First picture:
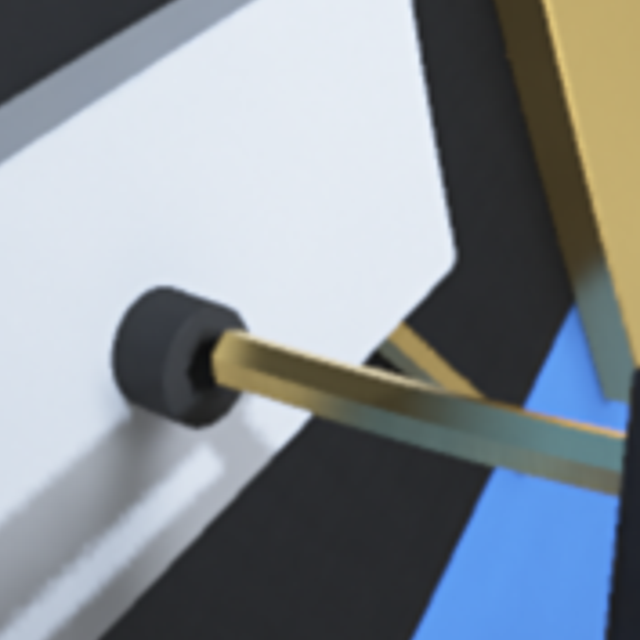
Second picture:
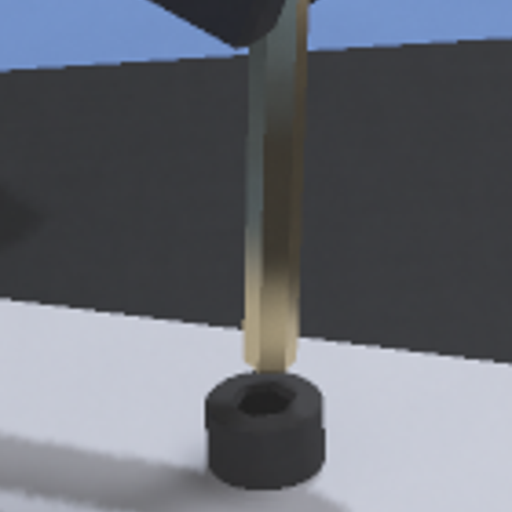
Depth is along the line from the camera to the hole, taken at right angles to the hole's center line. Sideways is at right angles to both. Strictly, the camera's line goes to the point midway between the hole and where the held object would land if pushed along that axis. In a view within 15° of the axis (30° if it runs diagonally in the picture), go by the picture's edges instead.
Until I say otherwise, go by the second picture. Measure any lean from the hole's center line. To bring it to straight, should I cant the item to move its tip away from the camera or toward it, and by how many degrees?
Tip toward the camera, 4°
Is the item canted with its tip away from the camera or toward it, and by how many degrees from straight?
Tip away from the camera, 4°
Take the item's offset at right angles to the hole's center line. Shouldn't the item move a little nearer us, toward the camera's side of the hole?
Yes
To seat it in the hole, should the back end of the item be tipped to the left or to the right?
left
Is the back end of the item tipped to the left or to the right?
right
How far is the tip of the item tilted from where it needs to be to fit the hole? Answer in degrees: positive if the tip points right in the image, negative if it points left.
-3°
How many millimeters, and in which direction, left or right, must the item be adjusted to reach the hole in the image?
1.0 mm, left
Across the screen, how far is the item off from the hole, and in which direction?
1.0 mm to the right
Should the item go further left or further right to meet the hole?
left
